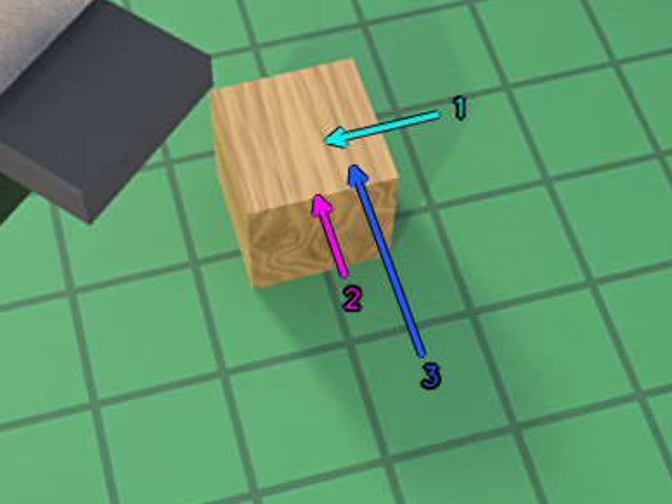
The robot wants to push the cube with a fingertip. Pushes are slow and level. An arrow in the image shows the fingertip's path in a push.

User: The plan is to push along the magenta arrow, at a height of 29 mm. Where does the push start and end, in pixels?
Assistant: From [344, 275] to [317, 198]

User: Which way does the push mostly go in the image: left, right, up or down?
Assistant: up

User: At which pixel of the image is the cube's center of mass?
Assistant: [301, 175]

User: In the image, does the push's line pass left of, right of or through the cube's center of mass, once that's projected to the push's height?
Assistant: Through it

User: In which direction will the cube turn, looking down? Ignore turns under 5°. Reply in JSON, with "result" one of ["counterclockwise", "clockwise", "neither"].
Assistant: {"result": "neither"}
